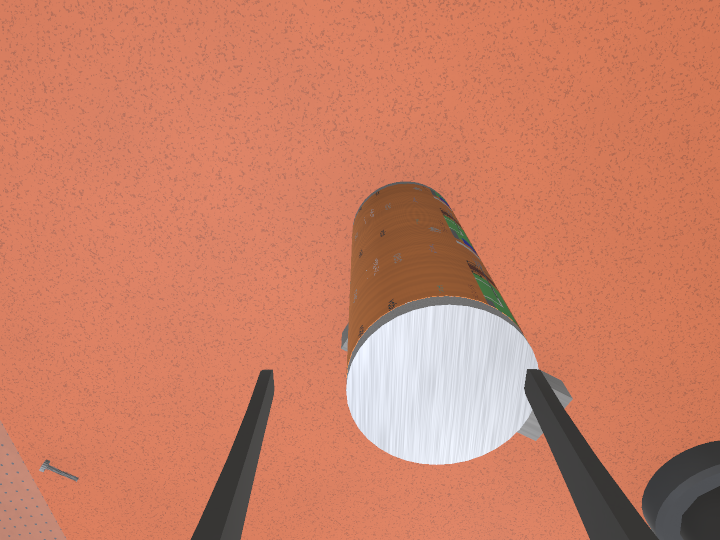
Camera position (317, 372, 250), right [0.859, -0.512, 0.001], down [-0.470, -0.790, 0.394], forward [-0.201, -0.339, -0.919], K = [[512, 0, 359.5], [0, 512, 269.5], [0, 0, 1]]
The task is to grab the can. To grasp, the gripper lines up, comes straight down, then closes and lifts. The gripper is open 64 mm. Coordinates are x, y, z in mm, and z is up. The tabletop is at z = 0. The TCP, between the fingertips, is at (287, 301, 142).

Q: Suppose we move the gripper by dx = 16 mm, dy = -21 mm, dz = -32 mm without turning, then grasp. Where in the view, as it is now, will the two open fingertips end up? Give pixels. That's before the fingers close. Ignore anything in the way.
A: (369, 345) and (569, 344)

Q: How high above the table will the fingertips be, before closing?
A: 109 mm

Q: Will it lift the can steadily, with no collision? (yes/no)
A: no

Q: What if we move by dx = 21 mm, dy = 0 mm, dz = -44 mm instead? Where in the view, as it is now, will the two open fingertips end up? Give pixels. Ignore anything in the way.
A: (347, 272) and (544, 271)

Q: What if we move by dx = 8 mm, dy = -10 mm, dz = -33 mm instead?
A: (328, 330) and (530, 329)

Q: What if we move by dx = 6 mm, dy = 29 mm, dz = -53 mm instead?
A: (263, 212) and (458, 211)

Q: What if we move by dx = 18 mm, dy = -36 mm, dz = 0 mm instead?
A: (402, 446) and (638, 446)

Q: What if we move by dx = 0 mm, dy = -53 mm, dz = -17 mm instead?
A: (376, 466) and (576, 466)

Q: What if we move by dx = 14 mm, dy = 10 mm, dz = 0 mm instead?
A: (297, 325) and (561, 325)

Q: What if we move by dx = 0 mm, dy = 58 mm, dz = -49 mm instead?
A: (189, 146) and (400, 145)

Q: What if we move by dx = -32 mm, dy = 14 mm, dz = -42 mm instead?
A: (189, 316) and (381, 315)
